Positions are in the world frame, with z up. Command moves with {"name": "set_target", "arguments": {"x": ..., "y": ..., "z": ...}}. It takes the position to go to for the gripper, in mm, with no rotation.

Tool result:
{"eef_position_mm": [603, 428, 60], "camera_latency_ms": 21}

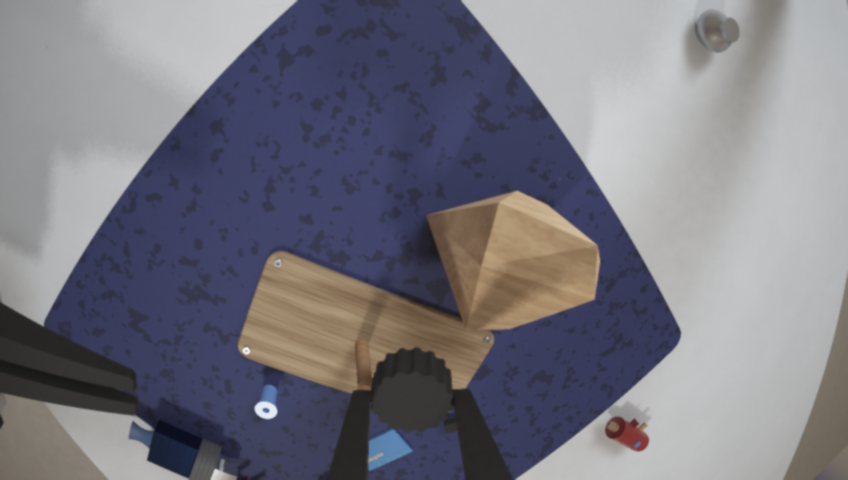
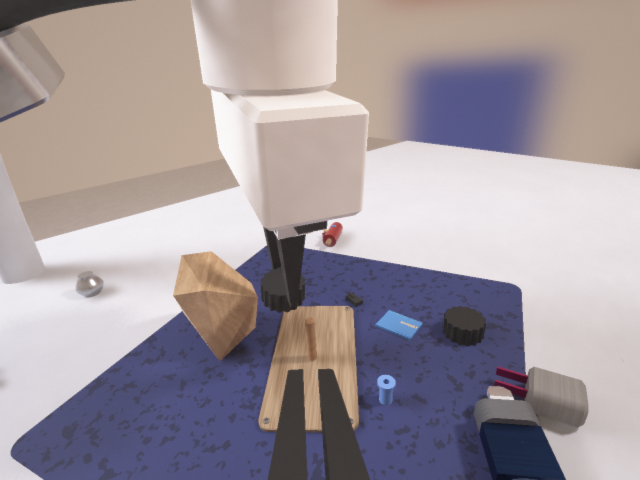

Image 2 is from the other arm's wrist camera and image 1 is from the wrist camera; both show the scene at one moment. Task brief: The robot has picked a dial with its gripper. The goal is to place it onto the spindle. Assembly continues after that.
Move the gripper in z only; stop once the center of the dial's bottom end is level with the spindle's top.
{"name": "set_target", "arguments": {"x": 603, "y": 428, "z": 49}}
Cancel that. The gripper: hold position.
{"name": "set_target", "arguments": {"x": 603, "y": 428, "z": 60}}
